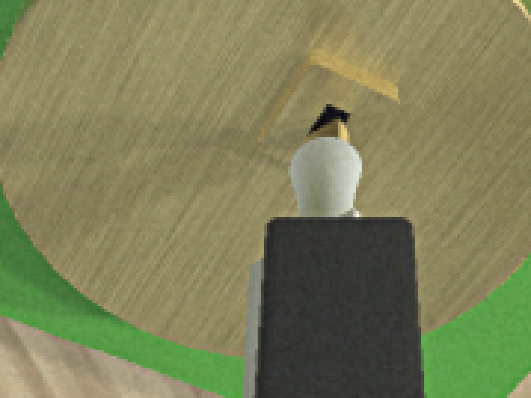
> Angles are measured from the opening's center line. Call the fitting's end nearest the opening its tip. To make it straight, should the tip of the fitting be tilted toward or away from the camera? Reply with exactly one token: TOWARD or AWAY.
TOWARD

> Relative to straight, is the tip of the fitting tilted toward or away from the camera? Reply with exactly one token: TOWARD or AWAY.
AWAY

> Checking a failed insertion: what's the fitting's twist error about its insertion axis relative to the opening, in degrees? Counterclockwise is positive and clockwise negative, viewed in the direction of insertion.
-30.3°

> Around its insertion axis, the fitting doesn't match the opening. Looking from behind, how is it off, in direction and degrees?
Clockwise by 30.3°

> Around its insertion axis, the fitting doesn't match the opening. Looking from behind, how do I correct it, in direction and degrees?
Counter-clockwise by 30.3°
